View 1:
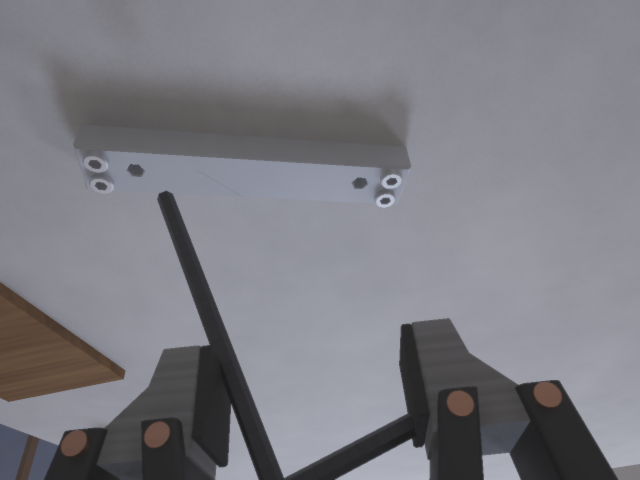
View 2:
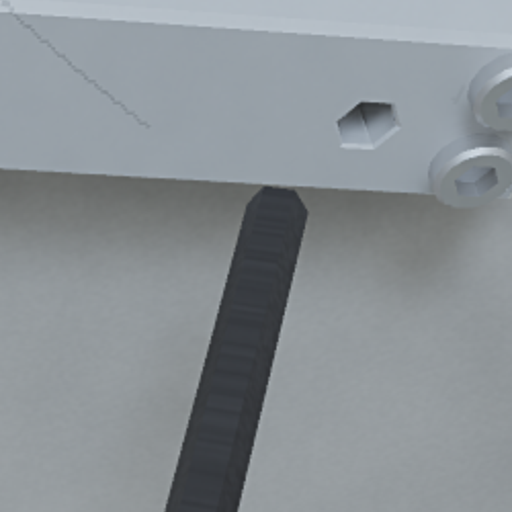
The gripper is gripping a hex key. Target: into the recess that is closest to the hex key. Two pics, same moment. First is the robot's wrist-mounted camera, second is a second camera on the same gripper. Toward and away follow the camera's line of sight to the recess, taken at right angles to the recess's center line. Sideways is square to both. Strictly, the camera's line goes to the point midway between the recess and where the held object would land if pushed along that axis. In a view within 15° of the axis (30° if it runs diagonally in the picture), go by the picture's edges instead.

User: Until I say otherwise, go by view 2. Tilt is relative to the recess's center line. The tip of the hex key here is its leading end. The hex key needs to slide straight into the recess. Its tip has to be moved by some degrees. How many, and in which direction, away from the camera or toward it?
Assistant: 11 degrees, toward the camera.
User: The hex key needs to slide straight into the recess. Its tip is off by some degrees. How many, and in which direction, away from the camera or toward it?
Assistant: 11 degrees, away from the camera.
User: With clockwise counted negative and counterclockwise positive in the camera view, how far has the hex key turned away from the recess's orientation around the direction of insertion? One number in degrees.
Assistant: +14°
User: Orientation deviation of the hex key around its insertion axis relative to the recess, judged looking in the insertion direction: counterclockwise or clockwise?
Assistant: counterclockwise
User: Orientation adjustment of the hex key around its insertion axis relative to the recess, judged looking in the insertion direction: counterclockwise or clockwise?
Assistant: clockwise
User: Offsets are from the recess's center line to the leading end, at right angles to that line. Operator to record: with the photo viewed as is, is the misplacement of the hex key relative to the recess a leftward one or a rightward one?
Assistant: Leftward
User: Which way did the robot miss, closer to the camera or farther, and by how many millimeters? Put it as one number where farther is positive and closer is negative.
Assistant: -4.8 mm
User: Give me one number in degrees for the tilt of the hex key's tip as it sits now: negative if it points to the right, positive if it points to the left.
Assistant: -19°
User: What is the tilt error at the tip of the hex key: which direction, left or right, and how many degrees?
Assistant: Right, 19°
